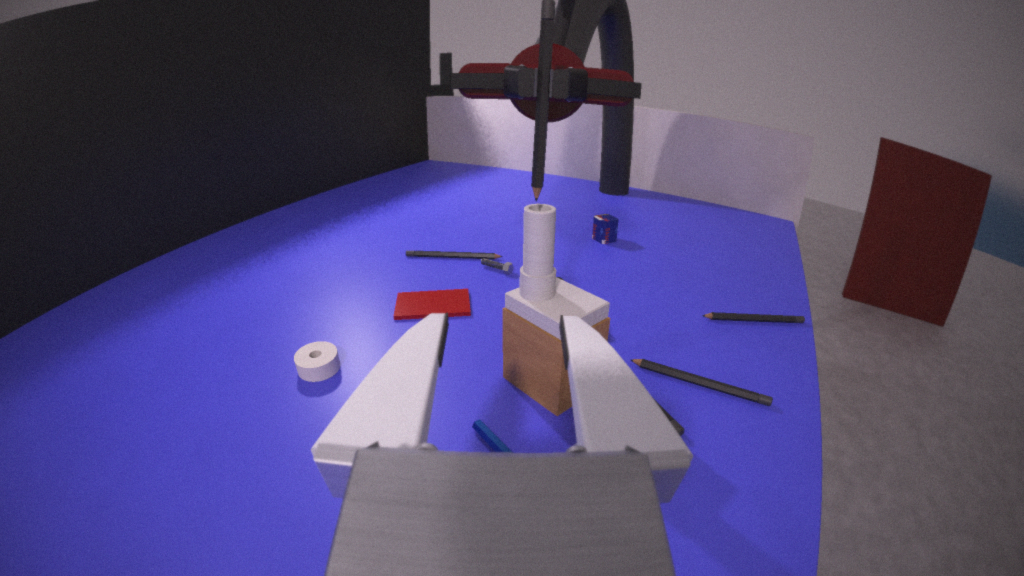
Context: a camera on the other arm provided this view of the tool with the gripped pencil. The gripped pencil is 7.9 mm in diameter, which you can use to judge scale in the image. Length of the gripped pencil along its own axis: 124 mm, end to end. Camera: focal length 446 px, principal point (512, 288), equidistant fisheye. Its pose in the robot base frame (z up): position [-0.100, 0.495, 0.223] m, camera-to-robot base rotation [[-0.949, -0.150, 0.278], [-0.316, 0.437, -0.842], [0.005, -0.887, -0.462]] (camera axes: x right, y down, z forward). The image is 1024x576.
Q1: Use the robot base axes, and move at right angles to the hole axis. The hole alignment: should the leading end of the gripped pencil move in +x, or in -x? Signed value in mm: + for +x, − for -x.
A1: -1
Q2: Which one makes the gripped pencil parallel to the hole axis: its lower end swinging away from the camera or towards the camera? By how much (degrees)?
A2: 1° towards
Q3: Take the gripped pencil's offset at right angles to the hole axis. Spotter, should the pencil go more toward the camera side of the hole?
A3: No
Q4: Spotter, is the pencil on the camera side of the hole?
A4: Yes
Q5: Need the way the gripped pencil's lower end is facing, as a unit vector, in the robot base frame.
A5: [0.04, 0.00, -1.00]
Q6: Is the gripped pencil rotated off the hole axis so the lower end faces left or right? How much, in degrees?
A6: 2° left
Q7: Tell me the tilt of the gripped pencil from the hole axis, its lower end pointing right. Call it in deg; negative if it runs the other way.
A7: -2
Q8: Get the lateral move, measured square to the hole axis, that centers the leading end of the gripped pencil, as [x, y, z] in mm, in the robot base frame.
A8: [-1.1, -5.7, 0.0]
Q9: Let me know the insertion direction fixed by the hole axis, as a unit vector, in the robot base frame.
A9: [0.00, 0.00, -1.00]
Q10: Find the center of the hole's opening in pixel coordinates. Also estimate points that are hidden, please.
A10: (540, 208)
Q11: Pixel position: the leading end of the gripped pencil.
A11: (536, 201)
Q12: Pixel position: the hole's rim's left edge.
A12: (528, 207)
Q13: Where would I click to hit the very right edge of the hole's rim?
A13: (551, 208)
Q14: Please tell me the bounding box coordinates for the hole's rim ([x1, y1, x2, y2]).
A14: [528, 204, 551, 211]
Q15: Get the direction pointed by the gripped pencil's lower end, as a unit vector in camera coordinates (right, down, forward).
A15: [-0.05, 0.88, 0.47]
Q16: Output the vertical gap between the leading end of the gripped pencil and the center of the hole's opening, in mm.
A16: 6
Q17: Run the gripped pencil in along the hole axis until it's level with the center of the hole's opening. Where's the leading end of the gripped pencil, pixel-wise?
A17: (536, 210)
